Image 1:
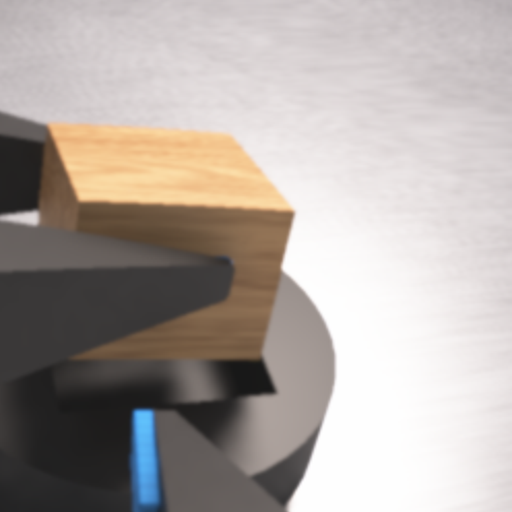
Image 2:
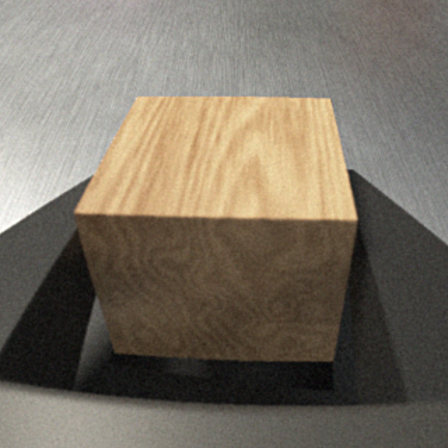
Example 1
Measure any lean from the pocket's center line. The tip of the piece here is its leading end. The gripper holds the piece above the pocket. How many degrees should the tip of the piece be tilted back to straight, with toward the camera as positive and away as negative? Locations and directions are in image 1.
-11.1°

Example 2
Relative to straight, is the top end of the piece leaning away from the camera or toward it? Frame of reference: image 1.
It leans 11.1 degrees away from the camera.

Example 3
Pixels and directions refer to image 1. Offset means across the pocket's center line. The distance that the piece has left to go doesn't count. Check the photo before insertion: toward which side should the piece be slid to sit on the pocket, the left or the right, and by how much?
The right, 3 mm

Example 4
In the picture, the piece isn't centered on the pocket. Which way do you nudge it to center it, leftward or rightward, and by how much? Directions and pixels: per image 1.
Rightward, 3 mm

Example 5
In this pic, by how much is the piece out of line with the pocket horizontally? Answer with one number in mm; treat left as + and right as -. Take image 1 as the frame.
+3 mm

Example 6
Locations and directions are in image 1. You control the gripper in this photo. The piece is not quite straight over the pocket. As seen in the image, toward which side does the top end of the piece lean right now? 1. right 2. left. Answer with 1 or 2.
1
